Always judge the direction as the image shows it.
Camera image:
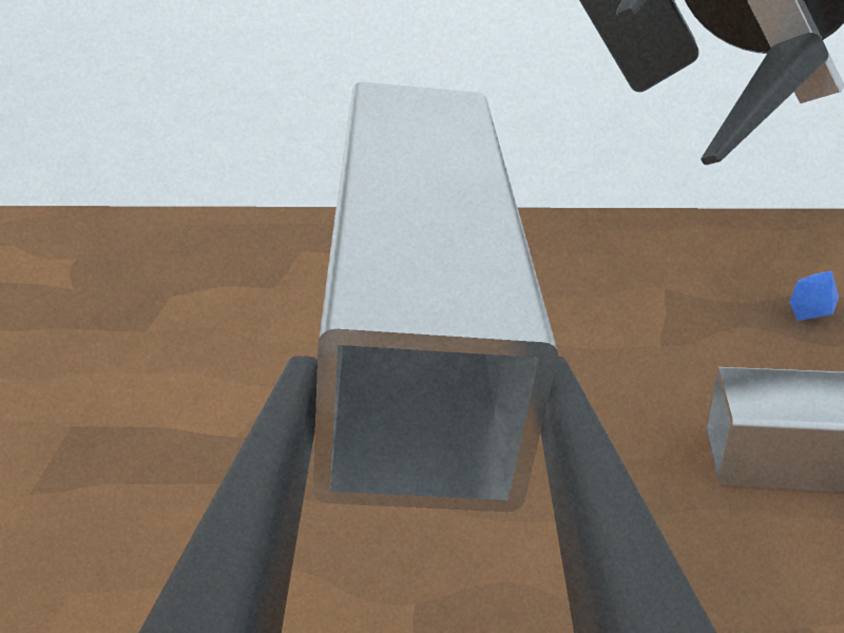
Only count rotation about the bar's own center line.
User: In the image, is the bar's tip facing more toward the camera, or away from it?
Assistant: Away
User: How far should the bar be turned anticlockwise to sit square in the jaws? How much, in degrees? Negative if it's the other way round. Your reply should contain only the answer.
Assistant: 6
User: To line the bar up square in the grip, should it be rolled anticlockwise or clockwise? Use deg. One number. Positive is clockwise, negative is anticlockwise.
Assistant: -6
